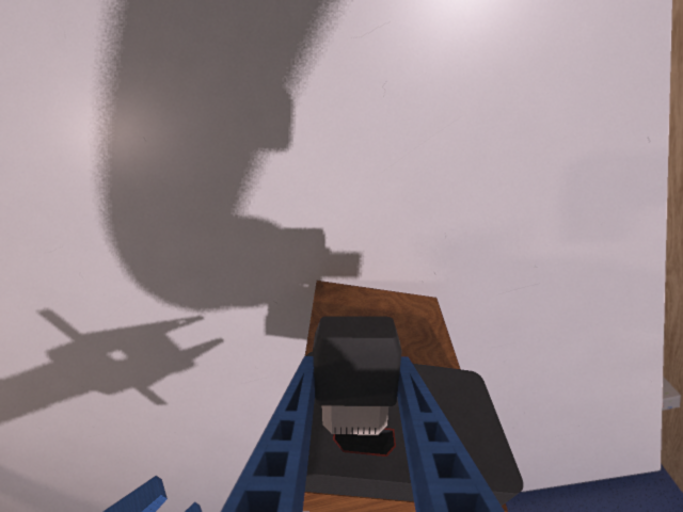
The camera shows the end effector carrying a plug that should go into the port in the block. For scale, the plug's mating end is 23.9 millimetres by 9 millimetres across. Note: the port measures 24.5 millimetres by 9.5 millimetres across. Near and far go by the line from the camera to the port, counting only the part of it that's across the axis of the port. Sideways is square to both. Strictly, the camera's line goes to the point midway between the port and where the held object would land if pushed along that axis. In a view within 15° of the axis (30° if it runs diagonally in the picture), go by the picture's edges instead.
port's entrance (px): [364, 439]
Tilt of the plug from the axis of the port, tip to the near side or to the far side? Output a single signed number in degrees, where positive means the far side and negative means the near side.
-6
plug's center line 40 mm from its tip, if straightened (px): [379, 357]
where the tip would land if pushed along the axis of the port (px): [348, 441]
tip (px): [354, 423]
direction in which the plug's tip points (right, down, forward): [0.00, 0.91, 0.41]
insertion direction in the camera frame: [-0.16, 0.81, 0.56]
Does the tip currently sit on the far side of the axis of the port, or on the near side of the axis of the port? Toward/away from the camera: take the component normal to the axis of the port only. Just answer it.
near side
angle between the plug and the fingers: 90 degrees
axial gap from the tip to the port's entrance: 14.4 mm
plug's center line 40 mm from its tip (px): [356, 337]
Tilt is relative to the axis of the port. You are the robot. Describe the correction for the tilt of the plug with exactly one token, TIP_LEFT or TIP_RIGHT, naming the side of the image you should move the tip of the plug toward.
TIP_LEFT
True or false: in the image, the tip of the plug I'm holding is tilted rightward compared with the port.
True
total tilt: 14 degrees
